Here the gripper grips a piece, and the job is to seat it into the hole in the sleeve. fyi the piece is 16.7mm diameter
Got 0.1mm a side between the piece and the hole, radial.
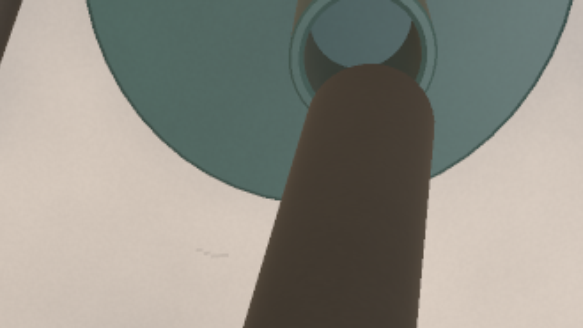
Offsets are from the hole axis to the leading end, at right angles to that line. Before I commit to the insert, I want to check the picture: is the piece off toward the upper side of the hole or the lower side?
It's off toward the lower side in the picture.

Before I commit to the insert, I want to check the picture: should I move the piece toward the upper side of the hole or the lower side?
Move it toward the upper side in the picture.

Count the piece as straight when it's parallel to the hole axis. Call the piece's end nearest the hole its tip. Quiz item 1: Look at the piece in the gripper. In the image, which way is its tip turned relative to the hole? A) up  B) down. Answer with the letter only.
A

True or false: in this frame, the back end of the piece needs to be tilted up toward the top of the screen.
True

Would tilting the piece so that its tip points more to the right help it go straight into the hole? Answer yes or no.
no

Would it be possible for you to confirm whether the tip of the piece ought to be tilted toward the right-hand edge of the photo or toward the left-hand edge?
It ought to be tilted toward the left-hand edge.

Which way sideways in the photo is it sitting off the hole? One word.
right
